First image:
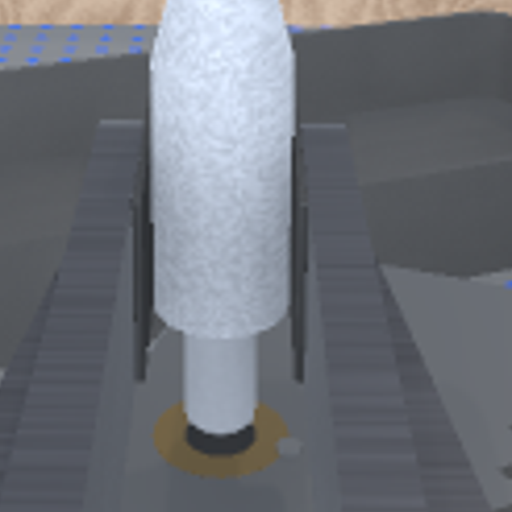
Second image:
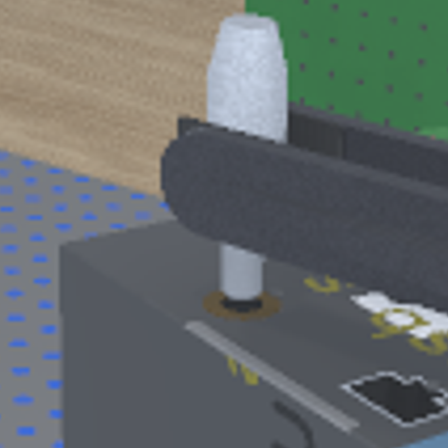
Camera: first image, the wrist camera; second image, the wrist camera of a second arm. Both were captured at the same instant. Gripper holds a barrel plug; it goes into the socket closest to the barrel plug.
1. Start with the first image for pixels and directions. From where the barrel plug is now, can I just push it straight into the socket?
Yes. It's lined up and straight, so slide it straight in.
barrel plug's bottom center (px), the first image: (220, 420)
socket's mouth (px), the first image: (220, 434)
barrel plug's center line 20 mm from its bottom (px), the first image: (221, 197)
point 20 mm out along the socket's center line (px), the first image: (221, 213)
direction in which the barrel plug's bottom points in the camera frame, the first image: [0.00, 0.94, 0.33]
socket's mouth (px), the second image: (241, 303)
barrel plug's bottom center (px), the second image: (241, 295)
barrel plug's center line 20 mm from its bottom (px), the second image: (245, 156)
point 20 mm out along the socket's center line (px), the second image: (245, 165)
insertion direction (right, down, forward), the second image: [-0.07, 0.91, 0.41]
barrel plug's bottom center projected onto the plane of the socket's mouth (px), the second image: (241, 303)
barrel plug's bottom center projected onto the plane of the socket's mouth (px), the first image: (220, 434)
